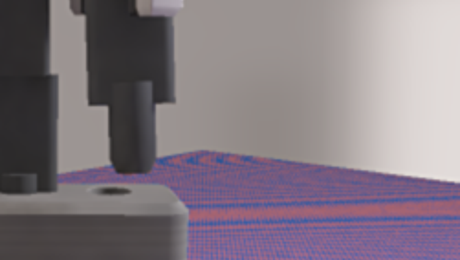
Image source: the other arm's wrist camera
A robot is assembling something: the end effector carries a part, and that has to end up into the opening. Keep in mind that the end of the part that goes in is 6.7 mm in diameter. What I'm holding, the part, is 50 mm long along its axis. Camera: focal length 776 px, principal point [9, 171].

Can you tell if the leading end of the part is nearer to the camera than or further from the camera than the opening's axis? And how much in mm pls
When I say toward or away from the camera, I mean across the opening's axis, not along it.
Nearer, 12 mm
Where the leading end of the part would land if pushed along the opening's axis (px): [132, 208]
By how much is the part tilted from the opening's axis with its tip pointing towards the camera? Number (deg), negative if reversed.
7
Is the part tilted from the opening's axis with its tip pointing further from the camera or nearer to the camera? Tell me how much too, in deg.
Nearer, 7 deg
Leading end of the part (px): [133, 173]
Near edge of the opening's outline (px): [108, 195]
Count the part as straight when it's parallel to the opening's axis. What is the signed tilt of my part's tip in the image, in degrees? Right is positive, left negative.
3°
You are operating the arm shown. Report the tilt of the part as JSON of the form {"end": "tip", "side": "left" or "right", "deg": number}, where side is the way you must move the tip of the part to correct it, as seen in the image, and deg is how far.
{"end": "tip", "side": "left", "deg": 3}
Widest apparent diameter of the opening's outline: 43 px
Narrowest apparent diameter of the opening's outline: 8 px
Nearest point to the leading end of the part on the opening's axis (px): [109, 159]
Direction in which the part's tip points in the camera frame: [0.04, 1.00, 0.05]
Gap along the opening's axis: 5 mm
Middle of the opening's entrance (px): [109, 190]
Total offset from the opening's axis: 13 mm
